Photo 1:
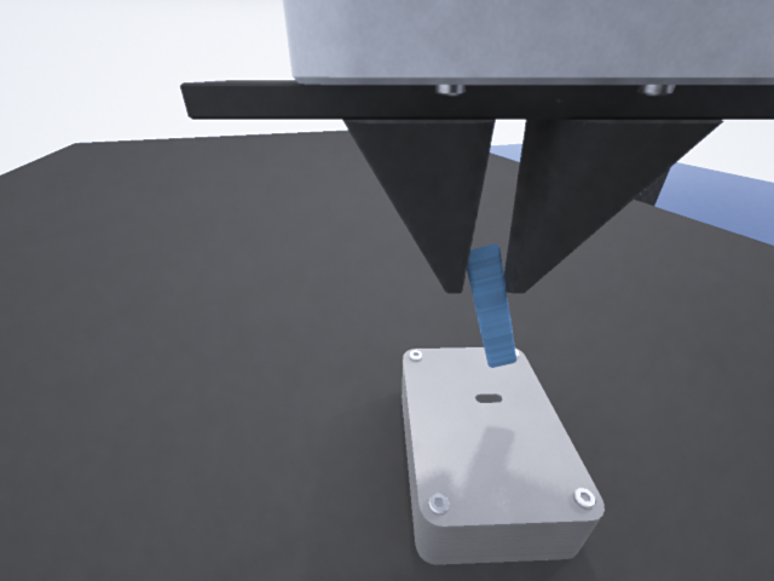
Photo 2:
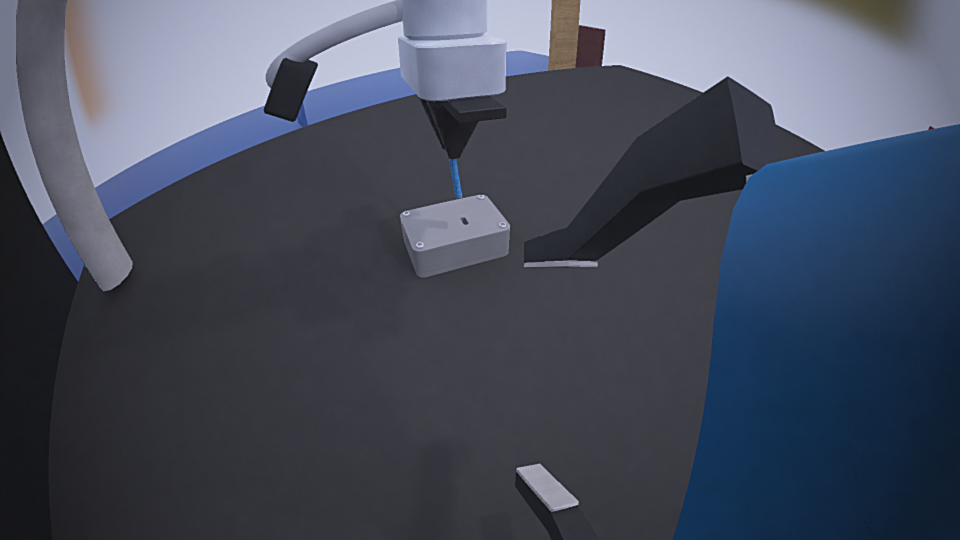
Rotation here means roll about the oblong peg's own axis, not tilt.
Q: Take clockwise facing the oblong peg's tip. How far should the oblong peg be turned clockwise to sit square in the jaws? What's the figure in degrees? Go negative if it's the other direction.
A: -0.3
